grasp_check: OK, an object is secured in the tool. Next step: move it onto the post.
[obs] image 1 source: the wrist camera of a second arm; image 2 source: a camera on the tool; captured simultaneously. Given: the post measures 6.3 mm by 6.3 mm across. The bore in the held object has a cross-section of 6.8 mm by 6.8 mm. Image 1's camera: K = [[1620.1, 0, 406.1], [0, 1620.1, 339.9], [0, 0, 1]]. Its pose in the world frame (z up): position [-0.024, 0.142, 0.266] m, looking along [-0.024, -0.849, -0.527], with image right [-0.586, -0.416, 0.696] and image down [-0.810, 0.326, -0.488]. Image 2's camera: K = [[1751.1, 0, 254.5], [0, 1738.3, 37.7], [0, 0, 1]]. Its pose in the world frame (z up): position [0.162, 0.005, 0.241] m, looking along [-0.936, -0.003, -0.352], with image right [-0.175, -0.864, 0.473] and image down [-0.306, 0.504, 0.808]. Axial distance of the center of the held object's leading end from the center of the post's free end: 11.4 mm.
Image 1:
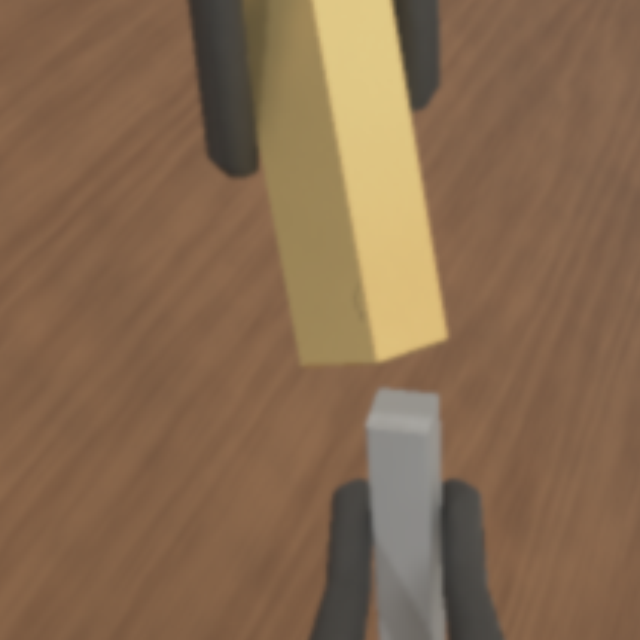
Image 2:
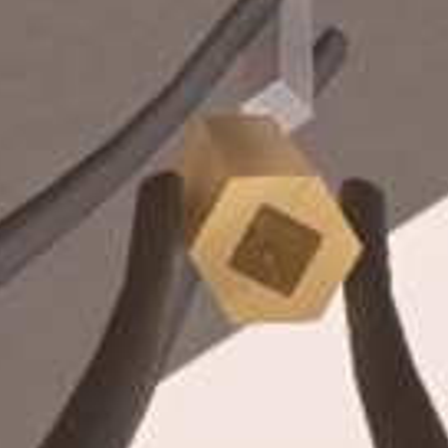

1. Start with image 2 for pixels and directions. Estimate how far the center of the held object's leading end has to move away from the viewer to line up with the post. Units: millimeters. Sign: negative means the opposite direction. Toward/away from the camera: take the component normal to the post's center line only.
-1.7
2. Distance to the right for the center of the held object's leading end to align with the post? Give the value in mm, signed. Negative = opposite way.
4.3
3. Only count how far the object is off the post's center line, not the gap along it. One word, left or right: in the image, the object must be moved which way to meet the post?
right
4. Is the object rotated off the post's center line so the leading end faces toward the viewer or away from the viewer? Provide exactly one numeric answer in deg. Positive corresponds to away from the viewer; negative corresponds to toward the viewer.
23
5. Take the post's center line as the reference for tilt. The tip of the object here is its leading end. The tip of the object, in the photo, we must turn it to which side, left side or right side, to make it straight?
right
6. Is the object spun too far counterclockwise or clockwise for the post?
Counterclockwise
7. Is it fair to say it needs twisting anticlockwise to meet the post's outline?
No
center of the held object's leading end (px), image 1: (372, 344)
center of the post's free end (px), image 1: (402, 410)
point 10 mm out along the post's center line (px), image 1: (399, 330)
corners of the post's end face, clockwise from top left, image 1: (378, 388), (439, 394), (427, 434), (364, 427)
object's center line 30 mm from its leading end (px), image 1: (314, 24)
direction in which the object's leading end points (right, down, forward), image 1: [0.17, 0.96, 0.24]
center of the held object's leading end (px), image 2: (236, 174)
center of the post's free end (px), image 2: (276, 111)
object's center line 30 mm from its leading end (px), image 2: (265, 230)
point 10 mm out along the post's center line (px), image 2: (275, 156)
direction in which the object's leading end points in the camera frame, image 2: [-0.10, -0.10, 0.99]
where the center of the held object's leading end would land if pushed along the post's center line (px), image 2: (239, 121)
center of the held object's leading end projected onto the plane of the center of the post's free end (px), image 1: (377, 436)
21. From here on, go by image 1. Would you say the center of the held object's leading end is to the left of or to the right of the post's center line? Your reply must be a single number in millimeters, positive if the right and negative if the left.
-2.7
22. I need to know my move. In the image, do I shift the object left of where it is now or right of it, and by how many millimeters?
Right of it, 2.7 mm
